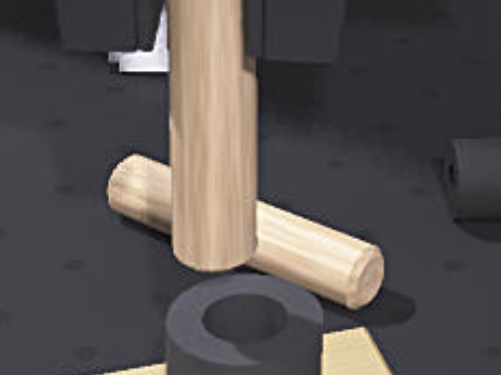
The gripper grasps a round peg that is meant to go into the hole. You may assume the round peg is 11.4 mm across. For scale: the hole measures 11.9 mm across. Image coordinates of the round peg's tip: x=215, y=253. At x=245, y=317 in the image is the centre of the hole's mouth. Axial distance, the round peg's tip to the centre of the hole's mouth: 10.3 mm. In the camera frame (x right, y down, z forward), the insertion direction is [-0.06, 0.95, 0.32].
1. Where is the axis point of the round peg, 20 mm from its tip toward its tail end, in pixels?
x=213, y=126

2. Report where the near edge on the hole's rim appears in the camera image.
x=245, y=343

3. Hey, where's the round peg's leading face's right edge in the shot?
x=247, y=252

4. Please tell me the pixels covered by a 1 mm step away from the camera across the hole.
4.2

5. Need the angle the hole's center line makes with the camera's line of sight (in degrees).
55.7

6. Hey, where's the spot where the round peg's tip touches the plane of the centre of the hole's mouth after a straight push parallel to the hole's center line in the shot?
x=214, y=318

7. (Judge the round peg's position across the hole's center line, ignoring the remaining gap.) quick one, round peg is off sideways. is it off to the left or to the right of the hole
to the left

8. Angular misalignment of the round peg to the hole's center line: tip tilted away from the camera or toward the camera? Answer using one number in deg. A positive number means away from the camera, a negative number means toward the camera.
2.5

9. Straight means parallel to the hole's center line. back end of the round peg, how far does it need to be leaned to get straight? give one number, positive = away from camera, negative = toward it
+2.5°
